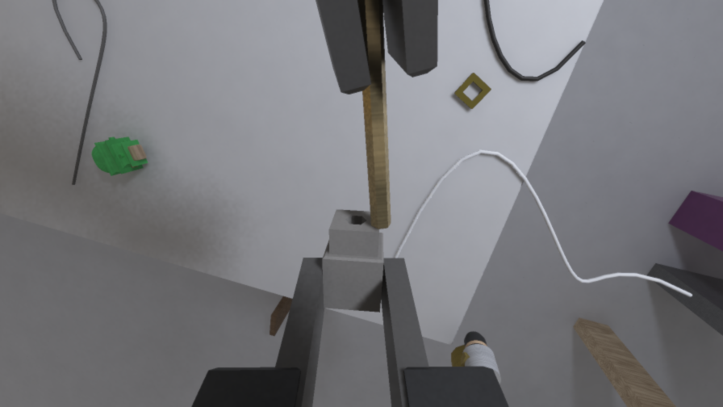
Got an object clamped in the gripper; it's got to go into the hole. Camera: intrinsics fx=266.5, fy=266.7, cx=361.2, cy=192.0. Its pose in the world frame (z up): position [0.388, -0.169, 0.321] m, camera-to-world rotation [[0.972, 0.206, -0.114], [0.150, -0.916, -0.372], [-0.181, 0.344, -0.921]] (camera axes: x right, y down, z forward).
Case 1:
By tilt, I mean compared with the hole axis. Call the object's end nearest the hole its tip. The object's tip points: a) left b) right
b
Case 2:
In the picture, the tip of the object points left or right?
right
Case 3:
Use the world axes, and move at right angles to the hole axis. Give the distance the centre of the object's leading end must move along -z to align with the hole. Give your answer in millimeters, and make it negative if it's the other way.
2
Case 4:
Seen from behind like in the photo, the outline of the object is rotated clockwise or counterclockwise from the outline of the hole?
counterclockwise
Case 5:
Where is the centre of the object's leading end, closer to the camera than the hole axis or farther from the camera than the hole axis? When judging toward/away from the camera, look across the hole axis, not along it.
closer
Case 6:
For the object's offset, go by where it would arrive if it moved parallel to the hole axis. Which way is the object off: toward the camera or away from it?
Toward the camera, 3 mm.
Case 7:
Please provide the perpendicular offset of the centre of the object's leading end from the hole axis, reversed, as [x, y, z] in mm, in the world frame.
[-6.8, -0.8, -1.9]
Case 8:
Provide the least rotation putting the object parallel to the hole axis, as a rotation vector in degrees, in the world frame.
[0, 0, -6]
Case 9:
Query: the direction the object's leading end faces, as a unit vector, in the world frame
[0.22, -0.98, -0.01]
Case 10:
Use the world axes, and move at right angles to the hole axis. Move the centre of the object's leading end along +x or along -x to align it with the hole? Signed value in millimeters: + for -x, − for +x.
7
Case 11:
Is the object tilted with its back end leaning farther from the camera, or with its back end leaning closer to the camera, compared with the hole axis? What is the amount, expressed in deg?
farther, 1°
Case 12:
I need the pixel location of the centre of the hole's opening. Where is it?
(356, 219)
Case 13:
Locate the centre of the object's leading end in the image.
(381, 225)
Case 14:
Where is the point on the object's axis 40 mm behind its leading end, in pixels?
(372, 45)
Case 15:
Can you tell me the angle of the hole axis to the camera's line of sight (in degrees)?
63°
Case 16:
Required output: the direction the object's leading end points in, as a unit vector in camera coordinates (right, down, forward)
[0.07, 0.93, 0.35]
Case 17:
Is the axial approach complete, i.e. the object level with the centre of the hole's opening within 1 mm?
yes
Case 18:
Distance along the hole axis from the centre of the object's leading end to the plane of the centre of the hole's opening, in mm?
0 mm
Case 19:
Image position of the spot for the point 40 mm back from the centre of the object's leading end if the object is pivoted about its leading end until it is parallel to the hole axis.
(393, 44)
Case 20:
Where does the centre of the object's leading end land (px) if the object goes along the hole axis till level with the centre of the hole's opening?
(381, 226)
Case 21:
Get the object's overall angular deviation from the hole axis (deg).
6°
